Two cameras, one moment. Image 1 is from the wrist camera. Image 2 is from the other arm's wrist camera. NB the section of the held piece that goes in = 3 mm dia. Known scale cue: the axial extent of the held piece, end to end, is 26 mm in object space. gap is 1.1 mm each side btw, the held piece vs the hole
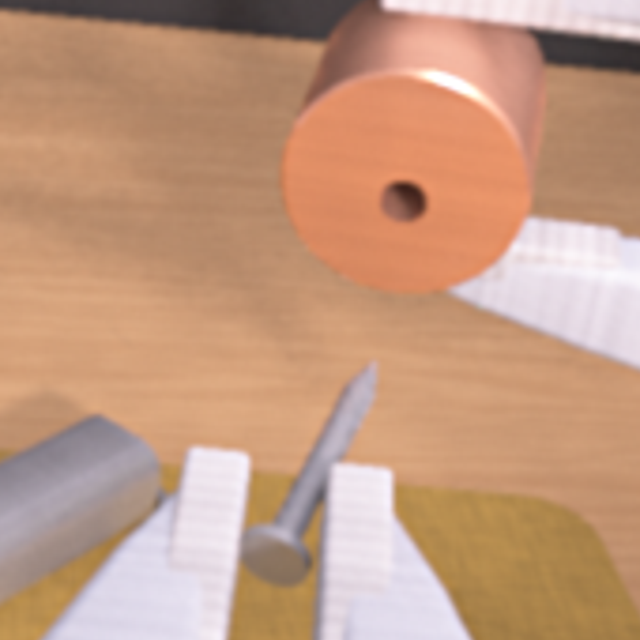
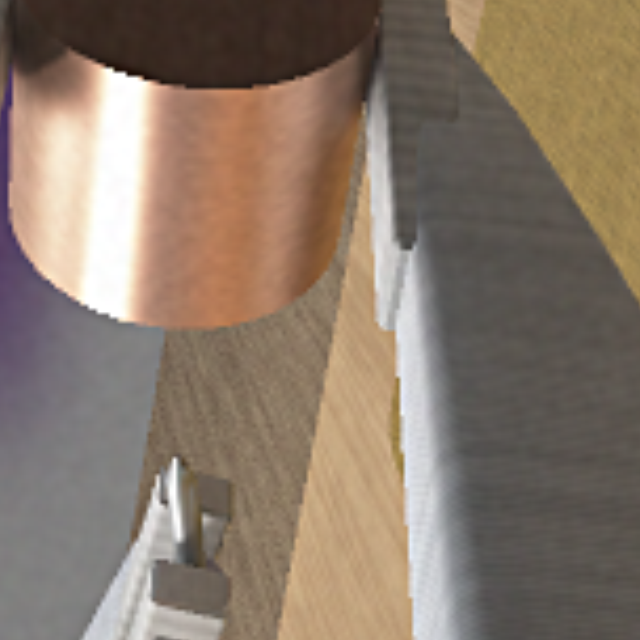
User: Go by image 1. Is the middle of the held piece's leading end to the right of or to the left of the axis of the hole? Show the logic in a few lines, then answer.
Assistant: Leading end at (374, 362), hole at (403, 201)
Gap along the axis ≈ 28.4 mm
Pushed straight in, it lands at (414, 212)
Its miss has a component of 13.1 px to the right
Scale that way ≈ 9.27 px/mm
Offset = 13.1 / 9.27 = 1.4 mm
=> right
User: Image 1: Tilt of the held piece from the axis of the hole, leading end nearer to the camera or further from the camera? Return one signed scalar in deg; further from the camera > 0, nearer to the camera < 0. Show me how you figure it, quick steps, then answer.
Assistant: Leading end at (374, 362)
20 mm back along its center line: (298, 509)
If it were straight, that would be at (339, 497)
The difference has a component of 25.2 px further from the camera
At about 8.61 px/mm, that's 25.2 / 8.61 = 2.9 mm
Its tail end leans asin(2.9 / 20) = 8° that way, so its leading end points nearer to the camera
=> -8
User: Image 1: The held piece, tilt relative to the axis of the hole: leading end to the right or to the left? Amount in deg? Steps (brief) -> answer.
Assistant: Leading end at (374, 362)
20 mm back along its center line: (298, 509)
If it were straight, that would be at (339, 497)
The difference has a component of 36.7 px to the left
At about 11.61 px/mm, that's 36.7 / 11.61 = 3.2 mm
Its tail end leans asin(3.2 / 20) = 9° that way, so its leading end points to the right
=> 9 degrees right
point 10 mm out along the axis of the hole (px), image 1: (390, 250)
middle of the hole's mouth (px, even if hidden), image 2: (192, 211)
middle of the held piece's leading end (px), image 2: (177, 455)
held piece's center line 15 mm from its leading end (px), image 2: (188, 536)
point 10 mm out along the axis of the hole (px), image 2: (183, 298)
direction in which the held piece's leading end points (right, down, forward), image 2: [-0.09, -0.72, -0.69]
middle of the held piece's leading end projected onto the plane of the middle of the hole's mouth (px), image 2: (204, 224)
